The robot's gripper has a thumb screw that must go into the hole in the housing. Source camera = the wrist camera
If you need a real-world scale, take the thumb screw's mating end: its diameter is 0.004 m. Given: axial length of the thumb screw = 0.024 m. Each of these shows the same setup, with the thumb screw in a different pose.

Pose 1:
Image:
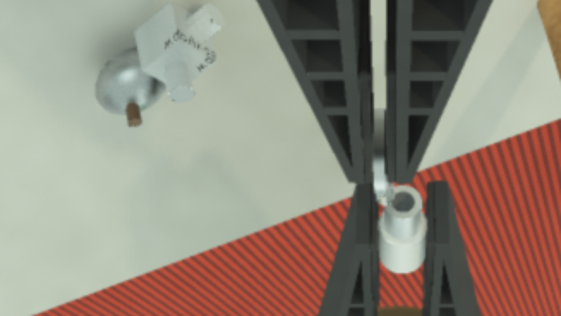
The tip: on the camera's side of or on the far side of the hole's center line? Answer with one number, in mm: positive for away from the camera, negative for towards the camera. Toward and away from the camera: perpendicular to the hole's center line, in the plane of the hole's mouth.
+0.9
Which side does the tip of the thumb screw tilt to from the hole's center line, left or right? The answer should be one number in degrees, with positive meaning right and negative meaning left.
+2.3
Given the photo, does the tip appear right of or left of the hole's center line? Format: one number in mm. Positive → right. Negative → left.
-3.8
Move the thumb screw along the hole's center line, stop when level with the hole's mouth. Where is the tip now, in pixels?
x=385, y=197

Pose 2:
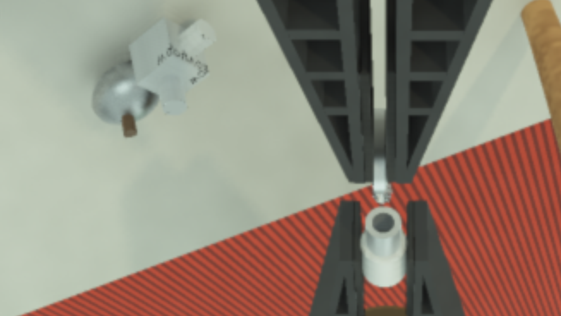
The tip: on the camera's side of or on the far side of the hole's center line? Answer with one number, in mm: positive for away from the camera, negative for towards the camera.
+0.4
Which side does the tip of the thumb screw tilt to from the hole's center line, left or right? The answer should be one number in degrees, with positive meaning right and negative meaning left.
+0.4
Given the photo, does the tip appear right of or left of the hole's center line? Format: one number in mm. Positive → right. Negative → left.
0.0
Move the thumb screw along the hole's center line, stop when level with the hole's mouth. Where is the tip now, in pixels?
x=383, y=220
